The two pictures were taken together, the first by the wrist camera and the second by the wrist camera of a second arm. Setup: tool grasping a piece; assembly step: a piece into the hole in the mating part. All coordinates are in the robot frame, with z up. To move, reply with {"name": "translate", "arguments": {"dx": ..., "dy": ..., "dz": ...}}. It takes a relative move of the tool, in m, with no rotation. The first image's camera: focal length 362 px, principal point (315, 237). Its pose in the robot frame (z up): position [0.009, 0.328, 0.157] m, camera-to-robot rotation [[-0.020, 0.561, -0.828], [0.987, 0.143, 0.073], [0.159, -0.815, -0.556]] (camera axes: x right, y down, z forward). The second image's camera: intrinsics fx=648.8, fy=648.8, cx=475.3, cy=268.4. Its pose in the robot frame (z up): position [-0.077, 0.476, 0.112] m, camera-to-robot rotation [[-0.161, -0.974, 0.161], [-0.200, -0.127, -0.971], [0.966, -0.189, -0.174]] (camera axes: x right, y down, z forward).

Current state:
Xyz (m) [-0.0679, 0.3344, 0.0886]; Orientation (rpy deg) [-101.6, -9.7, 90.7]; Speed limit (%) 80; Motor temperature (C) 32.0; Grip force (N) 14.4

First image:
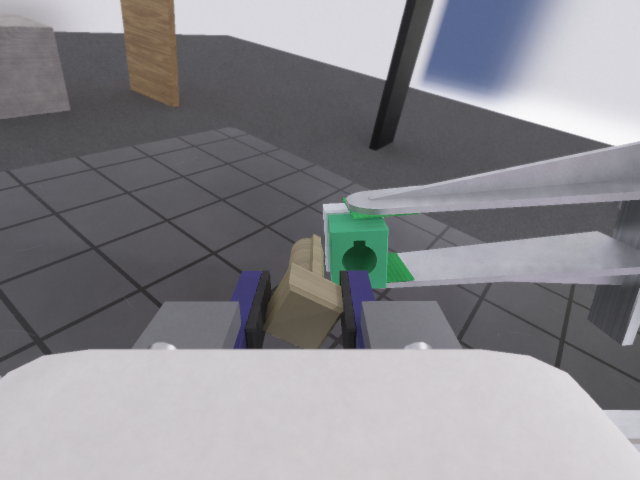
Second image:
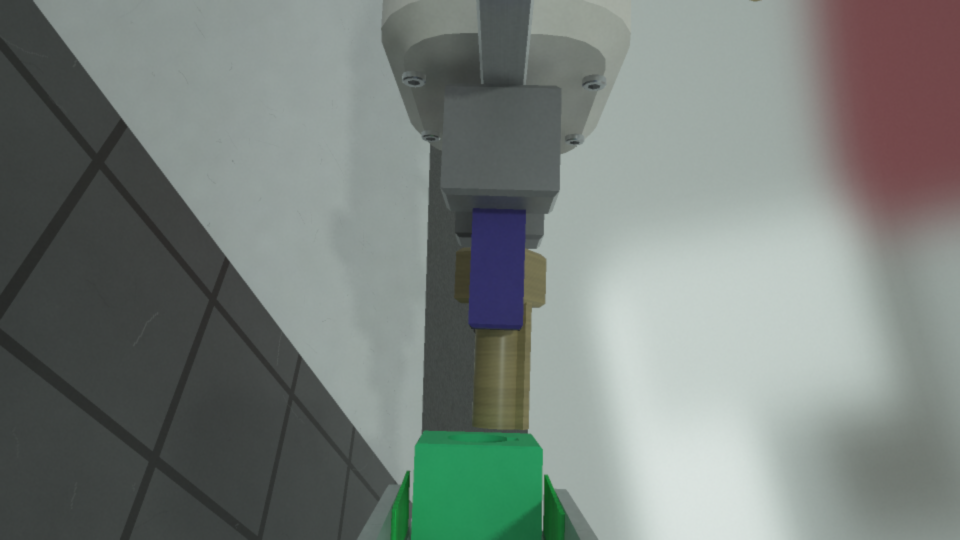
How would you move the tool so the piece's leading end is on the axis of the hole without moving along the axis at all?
{"name": "translate", "arguments": {"dx": 0.0001, "dy": 0.0179, "dz": -0.0004}}
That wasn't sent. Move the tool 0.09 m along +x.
{"name": "translate", "arguments": {"dx": 0.0900, "dy": 0.0000, "dz": 0.0000}}
